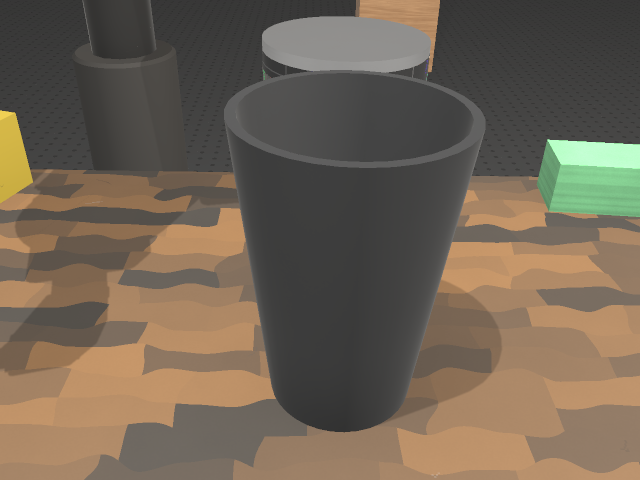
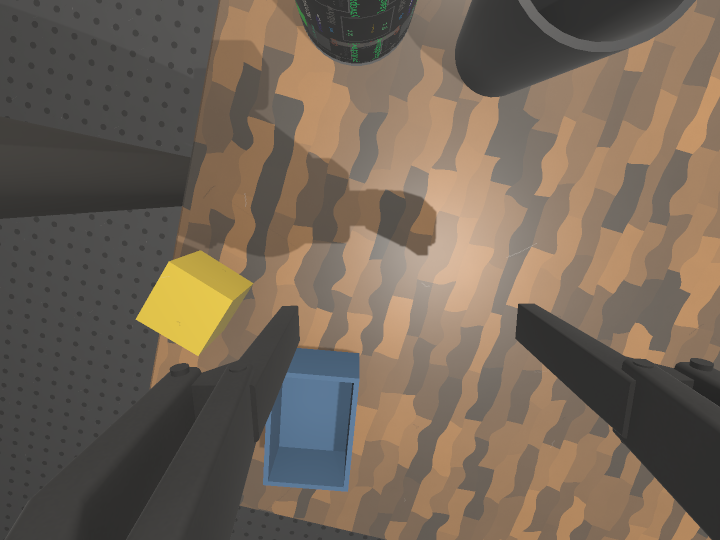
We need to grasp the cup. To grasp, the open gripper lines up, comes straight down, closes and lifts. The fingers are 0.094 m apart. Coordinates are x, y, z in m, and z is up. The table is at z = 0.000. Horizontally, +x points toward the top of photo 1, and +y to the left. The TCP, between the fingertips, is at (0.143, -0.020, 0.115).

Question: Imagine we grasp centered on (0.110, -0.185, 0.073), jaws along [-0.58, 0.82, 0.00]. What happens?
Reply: It's held firmly, and lifts cleanly.
